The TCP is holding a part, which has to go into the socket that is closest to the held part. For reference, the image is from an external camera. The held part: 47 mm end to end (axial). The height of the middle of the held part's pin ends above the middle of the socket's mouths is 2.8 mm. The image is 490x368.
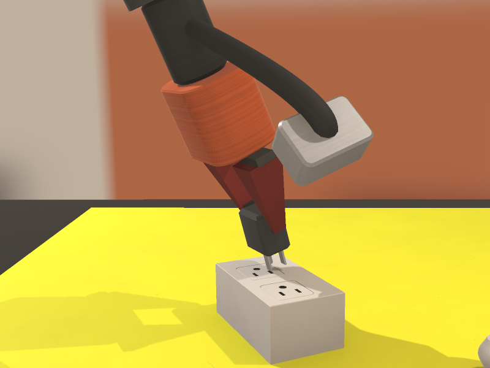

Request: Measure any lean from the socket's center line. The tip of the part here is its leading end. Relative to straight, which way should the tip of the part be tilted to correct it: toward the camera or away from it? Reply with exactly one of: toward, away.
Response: toward

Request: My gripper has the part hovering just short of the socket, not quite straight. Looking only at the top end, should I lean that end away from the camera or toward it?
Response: Away from the camera.

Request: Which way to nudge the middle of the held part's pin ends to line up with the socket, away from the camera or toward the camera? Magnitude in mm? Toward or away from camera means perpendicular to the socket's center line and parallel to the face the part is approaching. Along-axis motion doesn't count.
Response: Hard to tell from this view: somewhere between 13.0 mm toward and 3.0 mm toward. I'd look again from closer, or from another side.

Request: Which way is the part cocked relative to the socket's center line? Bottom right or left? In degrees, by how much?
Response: right, 13 degrees

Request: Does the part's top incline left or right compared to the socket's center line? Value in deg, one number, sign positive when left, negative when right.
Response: 13

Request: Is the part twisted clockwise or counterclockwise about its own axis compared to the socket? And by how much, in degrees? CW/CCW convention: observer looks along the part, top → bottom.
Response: counterclockwise, 2 degrees

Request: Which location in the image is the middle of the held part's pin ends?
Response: (273, 265)

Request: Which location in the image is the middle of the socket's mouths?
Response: (259, 271)

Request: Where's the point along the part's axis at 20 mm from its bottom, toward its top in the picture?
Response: (267, 241)

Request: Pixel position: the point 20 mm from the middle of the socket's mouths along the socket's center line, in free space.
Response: (259, 246)

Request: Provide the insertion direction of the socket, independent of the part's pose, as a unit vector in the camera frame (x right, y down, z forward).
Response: [0.01, 0.98, 0.19]

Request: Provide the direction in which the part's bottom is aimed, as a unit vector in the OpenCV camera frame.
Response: [0.25, 0.93, 0.28]

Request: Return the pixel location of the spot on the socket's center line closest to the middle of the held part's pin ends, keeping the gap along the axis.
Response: (259, 267)

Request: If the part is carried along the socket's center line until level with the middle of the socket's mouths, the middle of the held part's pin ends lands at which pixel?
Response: (273, 268)
